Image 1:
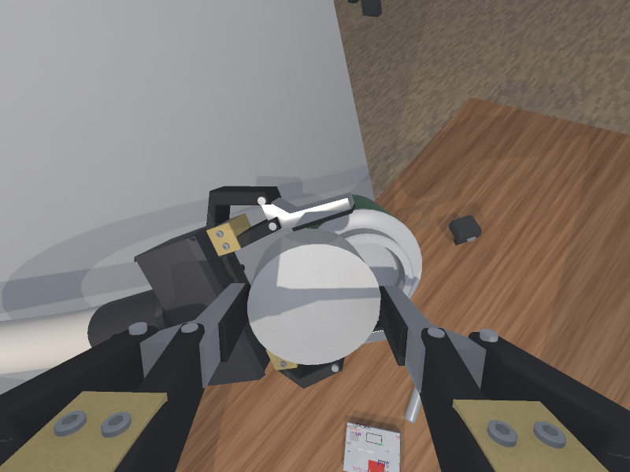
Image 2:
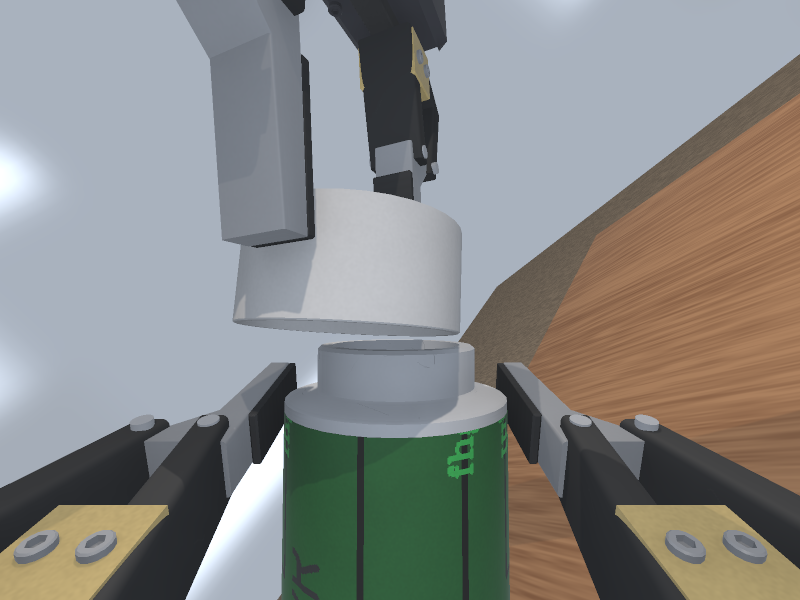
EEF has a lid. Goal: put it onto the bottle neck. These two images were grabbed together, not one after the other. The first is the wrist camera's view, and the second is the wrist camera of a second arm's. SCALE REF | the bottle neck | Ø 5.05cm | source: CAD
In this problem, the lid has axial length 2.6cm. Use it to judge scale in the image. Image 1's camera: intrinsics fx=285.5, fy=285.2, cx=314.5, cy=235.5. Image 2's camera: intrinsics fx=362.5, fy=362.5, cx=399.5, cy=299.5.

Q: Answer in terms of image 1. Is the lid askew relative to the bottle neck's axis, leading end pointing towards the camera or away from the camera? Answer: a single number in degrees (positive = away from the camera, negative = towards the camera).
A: -1
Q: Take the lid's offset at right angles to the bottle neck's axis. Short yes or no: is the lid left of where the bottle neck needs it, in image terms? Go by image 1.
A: Yes
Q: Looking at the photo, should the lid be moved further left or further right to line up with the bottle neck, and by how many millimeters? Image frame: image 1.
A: Further right, 28 mm
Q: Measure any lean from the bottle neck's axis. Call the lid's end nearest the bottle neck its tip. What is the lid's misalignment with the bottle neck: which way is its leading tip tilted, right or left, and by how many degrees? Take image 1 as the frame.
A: Left, 6 degrees
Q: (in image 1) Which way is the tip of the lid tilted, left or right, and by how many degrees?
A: Left, 6 degrees
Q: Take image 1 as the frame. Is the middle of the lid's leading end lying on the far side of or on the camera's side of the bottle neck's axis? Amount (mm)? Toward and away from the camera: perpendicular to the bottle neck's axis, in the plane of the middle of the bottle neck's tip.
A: camera's side, 6 mm
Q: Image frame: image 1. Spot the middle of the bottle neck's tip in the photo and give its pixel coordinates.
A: (365, 280)
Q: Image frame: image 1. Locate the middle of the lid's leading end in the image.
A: (310, 282)
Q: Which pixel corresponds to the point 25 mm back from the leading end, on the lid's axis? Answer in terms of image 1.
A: (315, 307)
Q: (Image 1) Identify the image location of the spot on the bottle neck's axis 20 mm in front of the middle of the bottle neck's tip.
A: (372, 298)
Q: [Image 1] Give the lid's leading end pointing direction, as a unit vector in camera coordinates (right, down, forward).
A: [-0.09, -0.26, 0.96]
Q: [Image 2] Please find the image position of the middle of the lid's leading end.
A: (350, 329)
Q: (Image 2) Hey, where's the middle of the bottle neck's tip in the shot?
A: (396, 344)
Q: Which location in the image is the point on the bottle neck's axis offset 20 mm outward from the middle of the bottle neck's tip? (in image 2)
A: (396, 283)
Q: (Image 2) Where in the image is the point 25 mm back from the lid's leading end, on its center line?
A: (356, 236)
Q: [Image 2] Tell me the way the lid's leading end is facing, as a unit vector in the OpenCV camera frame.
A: [-0.04, 0.99, -0.14]
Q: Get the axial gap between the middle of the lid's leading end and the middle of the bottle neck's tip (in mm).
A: 6 mm
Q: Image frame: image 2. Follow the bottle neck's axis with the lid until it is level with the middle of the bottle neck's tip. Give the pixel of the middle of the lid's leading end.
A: (350, 351)
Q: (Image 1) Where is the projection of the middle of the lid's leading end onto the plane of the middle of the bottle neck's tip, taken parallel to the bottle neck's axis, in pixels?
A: (311, 278)
